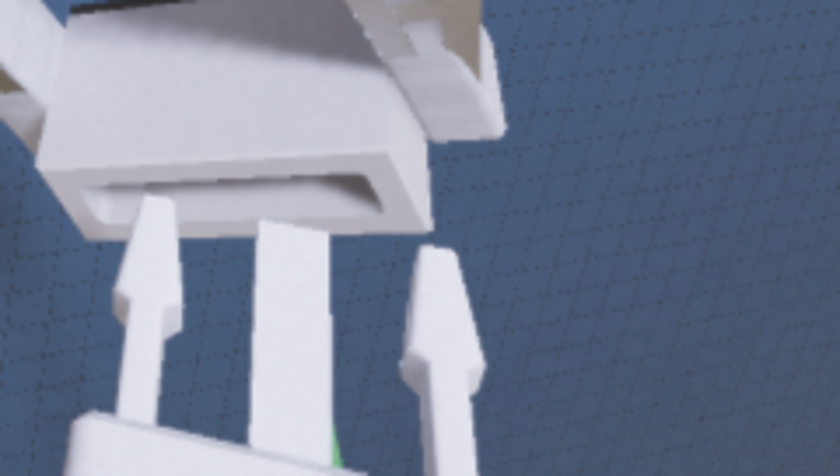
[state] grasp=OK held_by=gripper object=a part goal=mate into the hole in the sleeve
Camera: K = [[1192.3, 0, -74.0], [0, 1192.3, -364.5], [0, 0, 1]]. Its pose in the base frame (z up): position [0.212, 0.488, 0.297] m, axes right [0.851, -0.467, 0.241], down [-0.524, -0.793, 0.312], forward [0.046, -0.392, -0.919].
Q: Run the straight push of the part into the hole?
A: Not yet. Turn the part 23° counterclockwise, as seen from its rear end. Move the part 6.8 mm left and 8.9 mm away from the camera. Then slide it straight in.
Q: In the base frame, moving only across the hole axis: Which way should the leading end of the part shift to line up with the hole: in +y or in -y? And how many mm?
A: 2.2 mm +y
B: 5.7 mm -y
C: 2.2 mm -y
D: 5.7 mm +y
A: B
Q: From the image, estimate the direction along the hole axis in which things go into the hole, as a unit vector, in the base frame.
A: [0.55, 0.00, -0.83]
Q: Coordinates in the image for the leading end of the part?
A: (291, 241)
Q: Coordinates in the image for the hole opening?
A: (223, 199)
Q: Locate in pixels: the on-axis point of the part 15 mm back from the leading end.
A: (289, 407)
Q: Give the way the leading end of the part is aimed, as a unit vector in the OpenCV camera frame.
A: [0.26, -0.56, 0.79]
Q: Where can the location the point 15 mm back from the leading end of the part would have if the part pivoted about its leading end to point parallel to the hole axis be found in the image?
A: (286, 405)
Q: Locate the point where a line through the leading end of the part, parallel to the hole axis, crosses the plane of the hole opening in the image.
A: (293, 161)
